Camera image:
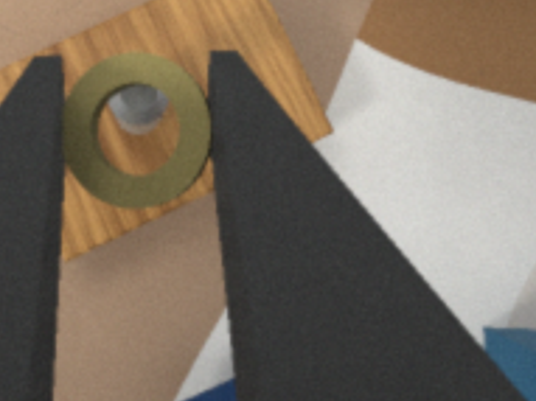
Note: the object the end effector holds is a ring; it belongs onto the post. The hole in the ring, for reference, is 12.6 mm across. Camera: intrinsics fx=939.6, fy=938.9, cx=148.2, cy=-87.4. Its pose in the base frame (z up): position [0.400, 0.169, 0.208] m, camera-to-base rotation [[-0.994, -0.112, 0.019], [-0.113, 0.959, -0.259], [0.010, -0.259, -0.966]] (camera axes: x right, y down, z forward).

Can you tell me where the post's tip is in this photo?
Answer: [138, 92]
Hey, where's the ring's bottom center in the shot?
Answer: [141, 130]
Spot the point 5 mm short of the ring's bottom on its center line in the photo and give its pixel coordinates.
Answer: [134, 129]
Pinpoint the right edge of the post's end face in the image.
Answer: [157, 92]
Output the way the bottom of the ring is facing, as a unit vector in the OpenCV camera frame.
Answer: [0.17, 0.25, 0.95]
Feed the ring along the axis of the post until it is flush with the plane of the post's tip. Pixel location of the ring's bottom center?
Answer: [140, 131]
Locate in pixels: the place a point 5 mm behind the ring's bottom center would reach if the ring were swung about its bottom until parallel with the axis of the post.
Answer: [141, 128]
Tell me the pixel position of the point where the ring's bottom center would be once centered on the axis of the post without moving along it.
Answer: [138, 88]
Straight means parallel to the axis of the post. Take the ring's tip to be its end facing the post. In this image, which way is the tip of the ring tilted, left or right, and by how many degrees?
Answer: Right, 11 degrees
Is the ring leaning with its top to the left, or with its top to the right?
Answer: Top to the left
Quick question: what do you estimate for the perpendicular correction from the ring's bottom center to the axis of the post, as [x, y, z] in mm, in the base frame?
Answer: [1.0, -5.8, 0.0]
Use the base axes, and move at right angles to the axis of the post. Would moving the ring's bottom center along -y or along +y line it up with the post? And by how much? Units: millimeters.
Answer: -y, 5.8 mm
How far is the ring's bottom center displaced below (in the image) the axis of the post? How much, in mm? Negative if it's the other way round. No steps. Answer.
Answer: 5.9
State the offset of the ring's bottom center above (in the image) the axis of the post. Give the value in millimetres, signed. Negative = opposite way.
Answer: -5.9
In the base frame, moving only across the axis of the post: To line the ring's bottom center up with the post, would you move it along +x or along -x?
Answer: +x
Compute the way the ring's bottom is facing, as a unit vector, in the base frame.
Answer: [-0.18, -0.03, -0.98]
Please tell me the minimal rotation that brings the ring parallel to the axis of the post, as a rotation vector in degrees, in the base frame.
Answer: [1, -10, 0]
